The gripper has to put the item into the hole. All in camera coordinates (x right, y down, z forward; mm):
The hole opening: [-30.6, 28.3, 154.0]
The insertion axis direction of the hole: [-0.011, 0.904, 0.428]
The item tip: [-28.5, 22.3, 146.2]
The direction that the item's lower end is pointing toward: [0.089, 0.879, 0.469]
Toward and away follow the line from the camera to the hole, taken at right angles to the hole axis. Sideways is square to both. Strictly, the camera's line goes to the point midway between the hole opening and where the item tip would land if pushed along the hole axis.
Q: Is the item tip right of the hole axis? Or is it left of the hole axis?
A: right
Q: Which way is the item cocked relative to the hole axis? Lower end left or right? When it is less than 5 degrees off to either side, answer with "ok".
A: right
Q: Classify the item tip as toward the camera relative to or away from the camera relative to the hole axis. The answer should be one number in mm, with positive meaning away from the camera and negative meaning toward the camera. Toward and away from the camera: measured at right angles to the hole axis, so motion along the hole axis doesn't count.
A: -4.8
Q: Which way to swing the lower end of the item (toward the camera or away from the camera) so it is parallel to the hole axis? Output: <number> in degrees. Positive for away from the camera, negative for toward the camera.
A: -1
